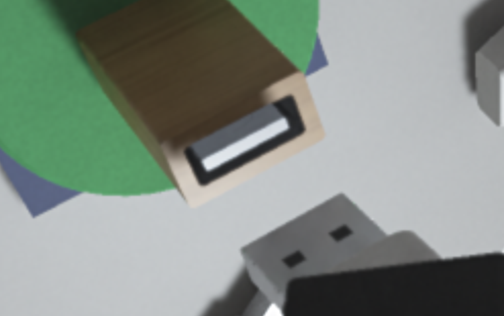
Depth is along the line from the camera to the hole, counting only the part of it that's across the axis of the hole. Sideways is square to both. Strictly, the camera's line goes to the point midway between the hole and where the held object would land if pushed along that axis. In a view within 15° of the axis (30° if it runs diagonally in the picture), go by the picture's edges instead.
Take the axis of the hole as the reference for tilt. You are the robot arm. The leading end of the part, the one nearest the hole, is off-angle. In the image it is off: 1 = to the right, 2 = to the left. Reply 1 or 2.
2
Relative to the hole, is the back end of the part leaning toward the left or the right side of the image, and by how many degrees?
Toward the right side, 3 degrees
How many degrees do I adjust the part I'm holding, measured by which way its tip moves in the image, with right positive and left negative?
3°
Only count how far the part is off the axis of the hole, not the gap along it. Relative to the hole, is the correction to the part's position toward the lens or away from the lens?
Toward the lens
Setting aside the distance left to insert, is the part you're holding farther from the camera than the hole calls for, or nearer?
Farther
